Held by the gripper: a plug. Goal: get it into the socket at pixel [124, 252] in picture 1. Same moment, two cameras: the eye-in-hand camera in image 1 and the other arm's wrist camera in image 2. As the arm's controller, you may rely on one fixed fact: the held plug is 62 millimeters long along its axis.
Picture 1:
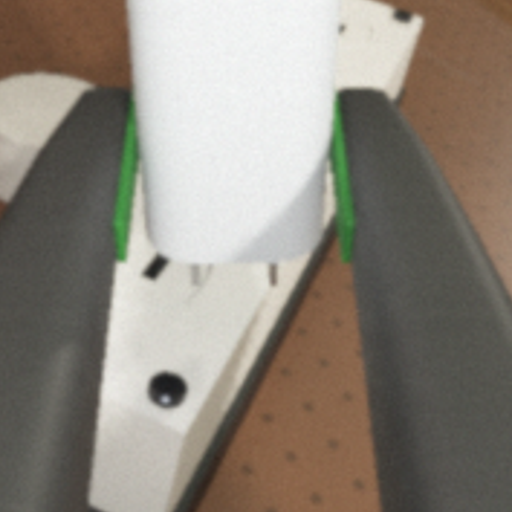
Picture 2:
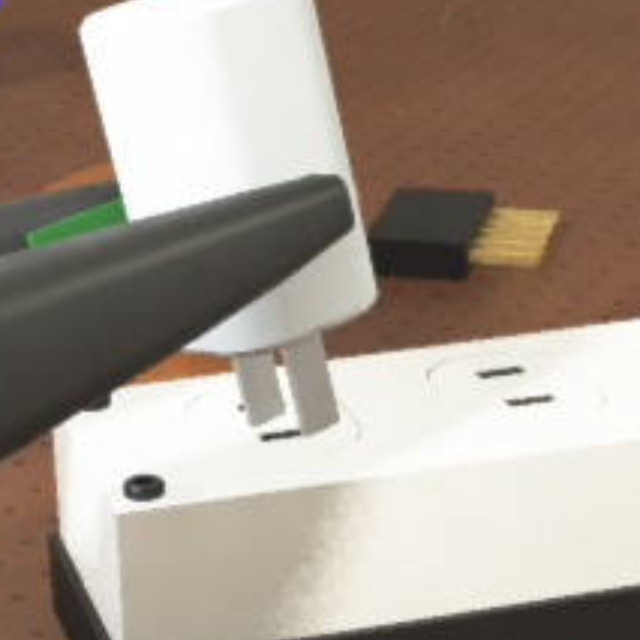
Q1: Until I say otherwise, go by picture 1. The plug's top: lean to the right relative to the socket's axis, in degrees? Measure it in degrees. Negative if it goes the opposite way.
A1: -11
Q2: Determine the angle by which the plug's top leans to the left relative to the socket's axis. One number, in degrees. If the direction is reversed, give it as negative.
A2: 11
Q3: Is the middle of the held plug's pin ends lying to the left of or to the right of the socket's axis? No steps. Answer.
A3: right
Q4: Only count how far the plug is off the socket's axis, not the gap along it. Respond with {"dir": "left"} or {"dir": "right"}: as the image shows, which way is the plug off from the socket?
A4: {"dir": "right"}
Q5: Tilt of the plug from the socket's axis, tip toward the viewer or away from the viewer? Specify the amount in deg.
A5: away, 7 degrees
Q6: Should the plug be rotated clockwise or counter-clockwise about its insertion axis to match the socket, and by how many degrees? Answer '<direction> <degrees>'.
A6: clockwise 22
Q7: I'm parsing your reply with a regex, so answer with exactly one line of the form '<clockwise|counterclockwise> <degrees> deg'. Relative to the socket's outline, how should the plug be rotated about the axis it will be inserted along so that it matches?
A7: clockwise 22 deg
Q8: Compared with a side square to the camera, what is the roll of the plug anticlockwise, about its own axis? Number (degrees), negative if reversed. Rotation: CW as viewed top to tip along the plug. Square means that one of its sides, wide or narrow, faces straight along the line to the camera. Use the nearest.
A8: 0
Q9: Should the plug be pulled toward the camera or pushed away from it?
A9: pushed
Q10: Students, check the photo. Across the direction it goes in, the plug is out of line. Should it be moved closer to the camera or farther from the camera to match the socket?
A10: Farther
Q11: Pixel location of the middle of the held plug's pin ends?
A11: (234, 274)
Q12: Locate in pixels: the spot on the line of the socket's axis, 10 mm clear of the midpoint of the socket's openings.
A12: (132, 208)
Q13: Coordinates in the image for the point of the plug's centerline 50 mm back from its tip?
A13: (234, 17)
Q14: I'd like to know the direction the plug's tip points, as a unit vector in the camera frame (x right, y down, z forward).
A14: [0.00, 0.79, 0.61]
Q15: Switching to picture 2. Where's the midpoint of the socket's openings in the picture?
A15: (272, 419)
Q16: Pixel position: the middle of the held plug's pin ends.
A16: (294, 426)
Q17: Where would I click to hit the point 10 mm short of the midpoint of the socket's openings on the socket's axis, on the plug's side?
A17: (271, 358)
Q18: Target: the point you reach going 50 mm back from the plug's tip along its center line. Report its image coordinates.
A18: (212, 84)
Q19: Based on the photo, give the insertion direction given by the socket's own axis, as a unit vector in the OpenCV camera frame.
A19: [0.03, 0.89, 0.46]
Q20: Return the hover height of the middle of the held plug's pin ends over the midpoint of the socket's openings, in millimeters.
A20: 7.5 mm
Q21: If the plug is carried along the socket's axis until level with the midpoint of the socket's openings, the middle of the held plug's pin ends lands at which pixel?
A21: (295, 473)
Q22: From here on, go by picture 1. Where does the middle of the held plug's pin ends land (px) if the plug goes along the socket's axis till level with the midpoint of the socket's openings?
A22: (225, 307)
